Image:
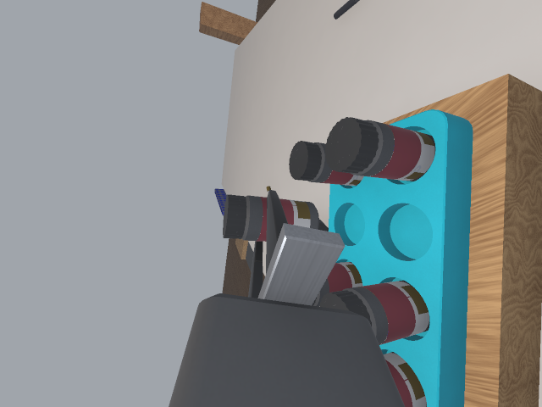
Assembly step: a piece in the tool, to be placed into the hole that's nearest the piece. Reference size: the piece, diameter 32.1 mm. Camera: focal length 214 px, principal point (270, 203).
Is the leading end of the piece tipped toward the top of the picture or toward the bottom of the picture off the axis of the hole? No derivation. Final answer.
Down
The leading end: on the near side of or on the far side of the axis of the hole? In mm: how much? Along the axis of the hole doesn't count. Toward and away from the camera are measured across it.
6.0 mm to the near side
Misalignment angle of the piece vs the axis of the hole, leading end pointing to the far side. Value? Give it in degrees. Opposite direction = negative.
-5
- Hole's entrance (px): (348, 224)
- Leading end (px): (310, 222)
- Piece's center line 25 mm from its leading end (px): (280, 220)
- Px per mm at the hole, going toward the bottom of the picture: 1.1
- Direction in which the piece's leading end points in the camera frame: [0.95, 0.09, 0.28]
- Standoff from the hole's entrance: 43.2 mm
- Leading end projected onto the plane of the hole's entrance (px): (353, 222)
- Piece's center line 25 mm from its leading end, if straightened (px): (281, 222)
